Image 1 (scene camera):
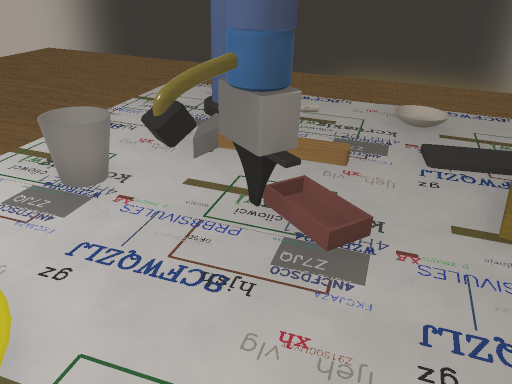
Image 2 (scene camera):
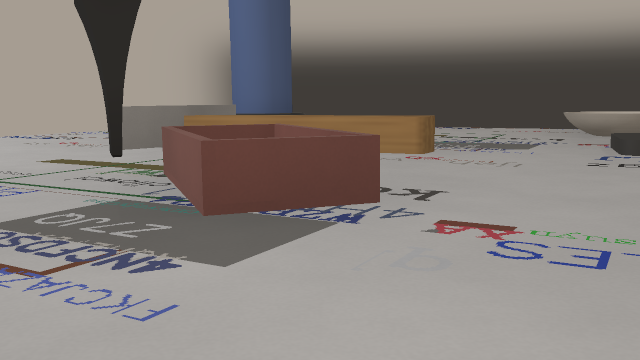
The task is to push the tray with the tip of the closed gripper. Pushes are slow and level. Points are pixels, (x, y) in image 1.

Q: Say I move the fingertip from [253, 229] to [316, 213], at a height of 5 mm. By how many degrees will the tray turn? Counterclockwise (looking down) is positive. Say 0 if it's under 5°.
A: 0
